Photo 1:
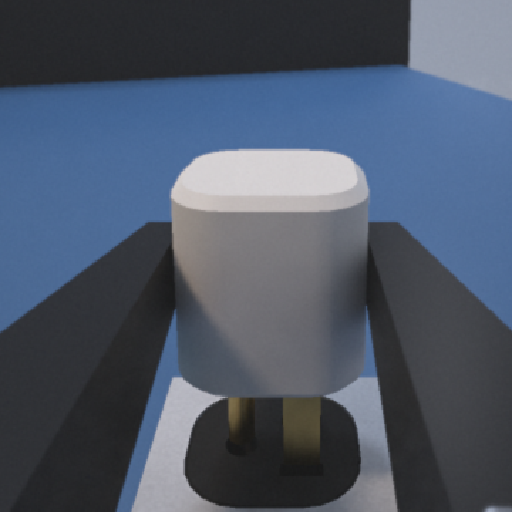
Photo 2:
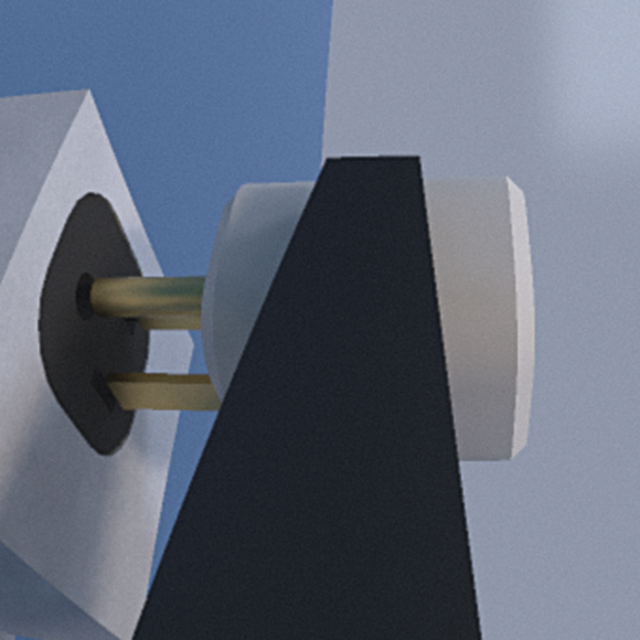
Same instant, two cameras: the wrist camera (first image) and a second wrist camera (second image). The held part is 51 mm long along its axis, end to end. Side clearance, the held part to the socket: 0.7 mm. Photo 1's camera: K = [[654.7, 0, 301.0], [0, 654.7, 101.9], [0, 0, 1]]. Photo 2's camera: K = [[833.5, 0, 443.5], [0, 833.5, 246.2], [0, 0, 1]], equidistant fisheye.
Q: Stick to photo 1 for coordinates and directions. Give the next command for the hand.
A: It's lined up and straight, so push it straight in.
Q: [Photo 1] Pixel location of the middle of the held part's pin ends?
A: (273, 437)
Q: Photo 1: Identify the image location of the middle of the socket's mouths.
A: (273, 443)
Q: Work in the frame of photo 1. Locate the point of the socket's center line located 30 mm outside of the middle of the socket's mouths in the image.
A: (272, 294)
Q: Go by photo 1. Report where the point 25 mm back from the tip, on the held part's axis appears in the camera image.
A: (272, 314)
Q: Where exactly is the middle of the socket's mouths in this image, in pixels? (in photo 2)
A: (102, 326)
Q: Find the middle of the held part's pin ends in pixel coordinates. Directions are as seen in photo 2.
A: (111, 326)
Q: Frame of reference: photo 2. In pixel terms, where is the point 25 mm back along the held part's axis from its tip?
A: (302, 325)
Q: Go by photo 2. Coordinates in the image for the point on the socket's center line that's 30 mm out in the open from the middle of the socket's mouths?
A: (332, 325)
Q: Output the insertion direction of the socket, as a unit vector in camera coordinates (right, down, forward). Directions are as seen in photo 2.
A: [-1.00, 0.02, 0.03]
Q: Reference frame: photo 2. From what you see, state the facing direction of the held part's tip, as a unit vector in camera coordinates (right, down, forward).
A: [-1.00, 0.02, 0.02]
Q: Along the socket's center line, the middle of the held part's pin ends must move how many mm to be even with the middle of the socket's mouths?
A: 1.3 mm
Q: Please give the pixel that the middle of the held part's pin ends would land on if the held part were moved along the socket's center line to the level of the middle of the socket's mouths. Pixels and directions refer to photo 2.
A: (102, 326)
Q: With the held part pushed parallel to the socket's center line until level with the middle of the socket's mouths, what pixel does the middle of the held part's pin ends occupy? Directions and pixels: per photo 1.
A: (273, 443)
